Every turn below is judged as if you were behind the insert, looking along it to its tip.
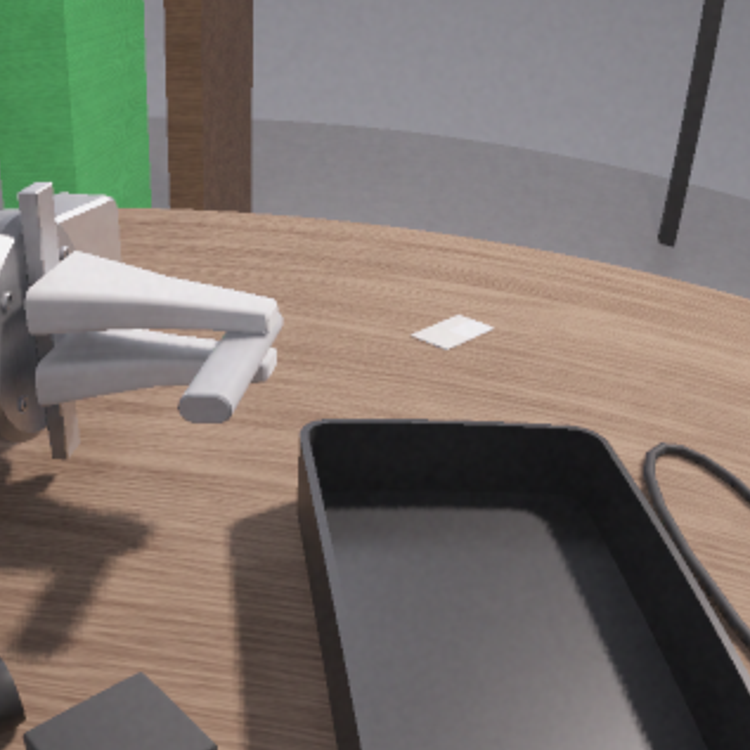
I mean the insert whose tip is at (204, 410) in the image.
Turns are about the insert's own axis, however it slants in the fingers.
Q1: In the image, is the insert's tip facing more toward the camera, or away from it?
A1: toward
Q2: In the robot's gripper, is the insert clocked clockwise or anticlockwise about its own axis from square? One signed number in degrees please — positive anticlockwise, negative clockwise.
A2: -5.4
